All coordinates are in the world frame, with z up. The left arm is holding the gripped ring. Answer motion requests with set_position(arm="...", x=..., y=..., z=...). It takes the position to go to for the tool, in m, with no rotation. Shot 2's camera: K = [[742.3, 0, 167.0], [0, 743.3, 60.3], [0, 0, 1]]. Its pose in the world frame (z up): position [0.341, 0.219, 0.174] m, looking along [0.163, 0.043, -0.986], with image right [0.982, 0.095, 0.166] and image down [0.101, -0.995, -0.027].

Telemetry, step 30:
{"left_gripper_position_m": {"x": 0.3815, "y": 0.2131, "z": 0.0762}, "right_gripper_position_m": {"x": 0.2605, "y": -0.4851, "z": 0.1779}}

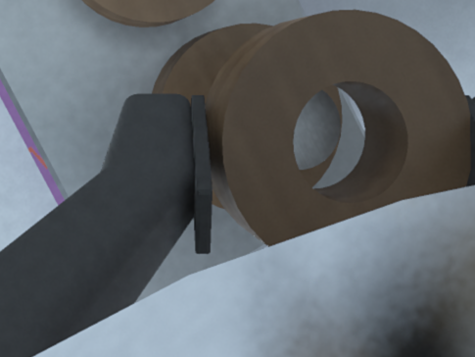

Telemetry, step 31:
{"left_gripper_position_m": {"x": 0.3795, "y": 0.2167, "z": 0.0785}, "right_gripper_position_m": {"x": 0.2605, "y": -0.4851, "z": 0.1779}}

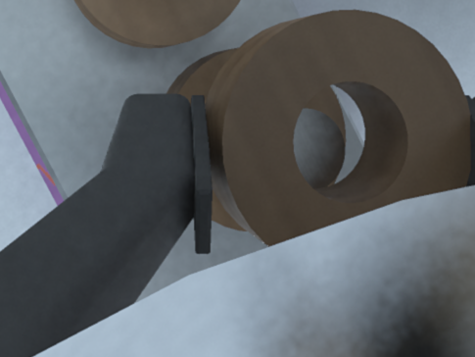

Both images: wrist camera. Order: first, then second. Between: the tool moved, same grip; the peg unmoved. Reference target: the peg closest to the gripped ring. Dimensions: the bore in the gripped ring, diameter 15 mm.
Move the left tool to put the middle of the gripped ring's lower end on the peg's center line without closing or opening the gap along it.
set_position(arm="left", x=0.3796, y=0.2141, z=0.0785)
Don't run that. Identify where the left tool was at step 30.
{"x": 0.3815, "y": 0.2131, "z": 0.0762}
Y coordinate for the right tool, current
-0.4851 m
